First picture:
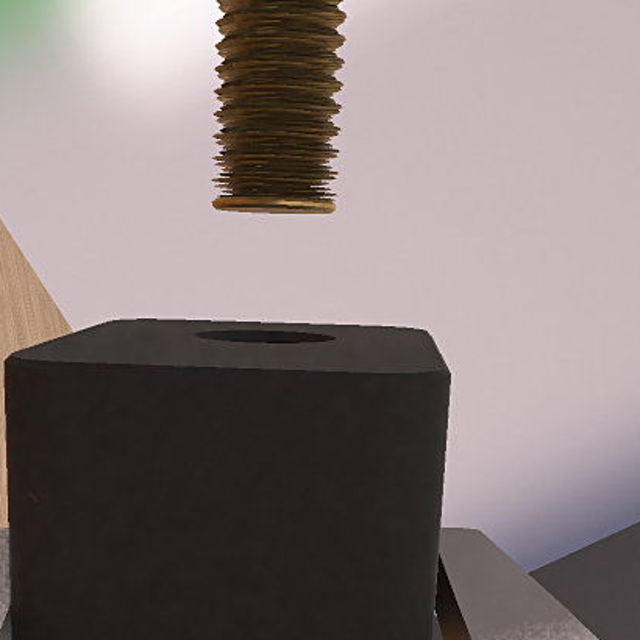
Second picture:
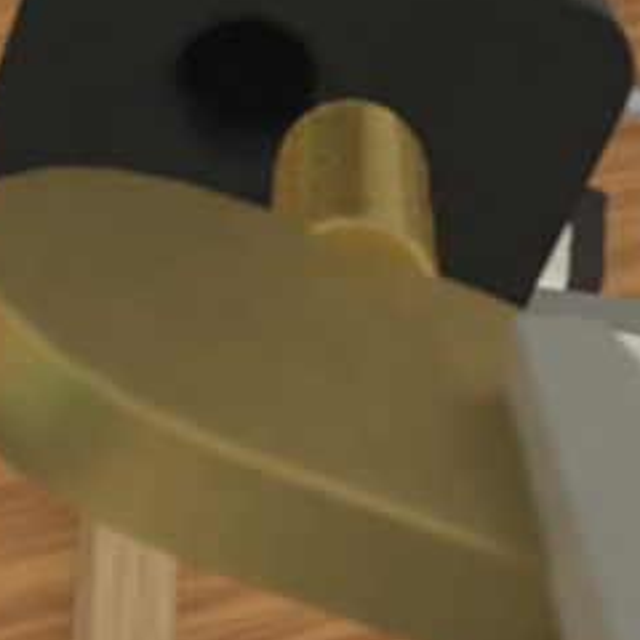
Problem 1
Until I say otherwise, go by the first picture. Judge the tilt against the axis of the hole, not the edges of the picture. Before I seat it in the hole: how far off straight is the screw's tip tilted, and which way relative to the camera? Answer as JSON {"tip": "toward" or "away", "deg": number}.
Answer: {"tip": "toward", "deg": 2}
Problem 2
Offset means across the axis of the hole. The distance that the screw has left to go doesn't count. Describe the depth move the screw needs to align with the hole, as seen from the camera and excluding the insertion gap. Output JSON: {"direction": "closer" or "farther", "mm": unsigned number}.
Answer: {"direction": "farther", "mm": 7}
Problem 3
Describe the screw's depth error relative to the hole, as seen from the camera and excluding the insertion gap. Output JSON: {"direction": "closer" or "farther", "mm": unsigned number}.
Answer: {"direction": "closer", "mm": 7}
